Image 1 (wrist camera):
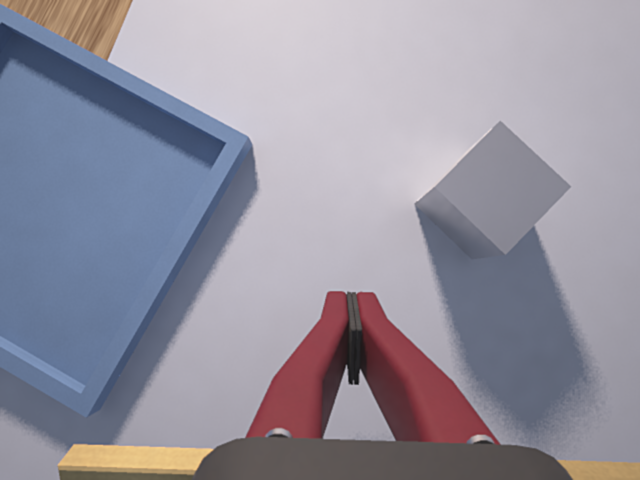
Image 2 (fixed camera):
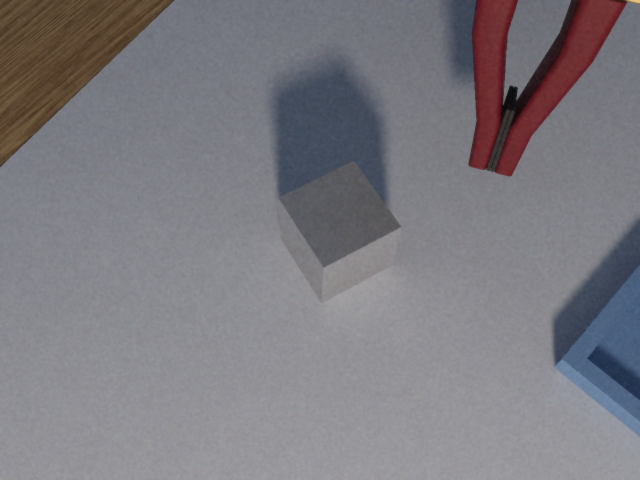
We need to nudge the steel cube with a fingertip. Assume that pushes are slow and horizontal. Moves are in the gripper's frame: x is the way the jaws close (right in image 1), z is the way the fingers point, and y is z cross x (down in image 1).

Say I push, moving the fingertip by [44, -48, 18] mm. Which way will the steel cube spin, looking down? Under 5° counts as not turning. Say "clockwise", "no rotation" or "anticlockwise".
clockwise
